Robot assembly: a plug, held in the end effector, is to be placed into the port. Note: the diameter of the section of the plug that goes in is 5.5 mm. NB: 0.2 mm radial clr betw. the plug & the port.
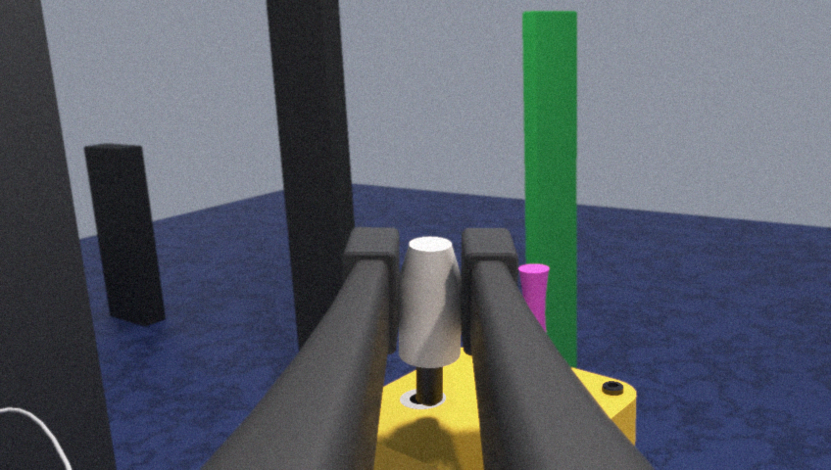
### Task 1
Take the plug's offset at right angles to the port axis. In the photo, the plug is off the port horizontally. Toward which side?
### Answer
The right side

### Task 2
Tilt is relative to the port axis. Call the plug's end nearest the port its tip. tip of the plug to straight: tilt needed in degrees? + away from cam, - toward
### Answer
-5°

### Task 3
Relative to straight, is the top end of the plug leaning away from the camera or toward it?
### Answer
It leans 5 degrees toward the camera.

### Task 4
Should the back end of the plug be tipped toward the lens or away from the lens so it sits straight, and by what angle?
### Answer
Away from the lens, 5°

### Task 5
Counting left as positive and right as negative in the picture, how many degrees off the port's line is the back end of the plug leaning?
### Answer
-3°

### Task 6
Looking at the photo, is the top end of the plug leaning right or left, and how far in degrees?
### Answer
Right, 3°

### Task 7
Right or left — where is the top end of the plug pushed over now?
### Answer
It is pushed over to the right.

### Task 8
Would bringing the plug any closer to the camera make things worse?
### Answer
Yes
